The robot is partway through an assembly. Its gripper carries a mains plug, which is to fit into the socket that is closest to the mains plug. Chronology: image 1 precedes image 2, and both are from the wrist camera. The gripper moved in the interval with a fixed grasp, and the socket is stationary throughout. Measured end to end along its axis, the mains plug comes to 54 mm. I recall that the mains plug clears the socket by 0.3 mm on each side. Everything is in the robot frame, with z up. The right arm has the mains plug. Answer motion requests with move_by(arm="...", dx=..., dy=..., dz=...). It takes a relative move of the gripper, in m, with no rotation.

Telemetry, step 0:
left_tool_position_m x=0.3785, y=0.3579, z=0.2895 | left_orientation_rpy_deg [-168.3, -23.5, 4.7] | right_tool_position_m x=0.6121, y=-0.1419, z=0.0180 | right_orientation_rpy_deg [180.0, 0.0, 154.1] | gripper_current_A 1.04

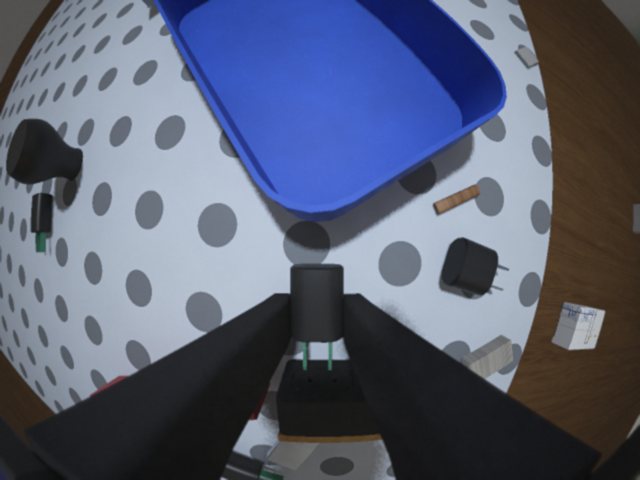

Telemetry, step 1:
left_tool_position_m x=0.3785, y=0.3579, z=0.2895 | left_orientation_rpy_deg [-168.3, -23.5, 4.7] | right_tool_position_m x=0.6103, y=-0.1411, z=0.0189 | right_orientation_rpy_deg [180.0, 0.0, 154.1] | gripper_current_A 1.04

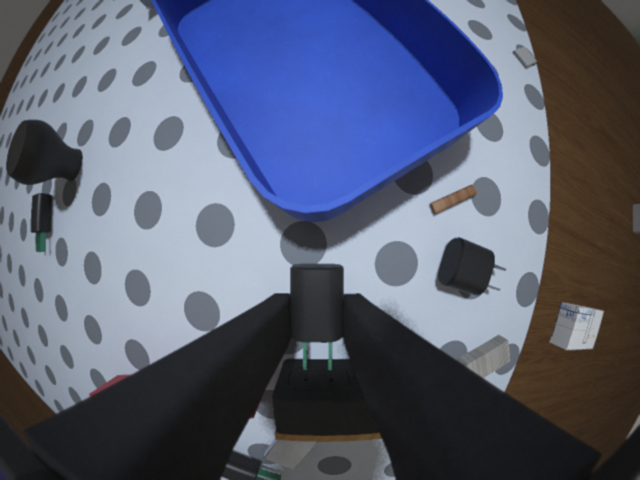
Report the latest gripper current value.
1.04 A
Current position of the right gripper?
x=0.6103, y=-0.1411, z=0.0189
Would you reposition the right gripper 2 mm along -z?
move_by(arm="right", dx=0.0000, dy=0.0000, dz=-0.0020)
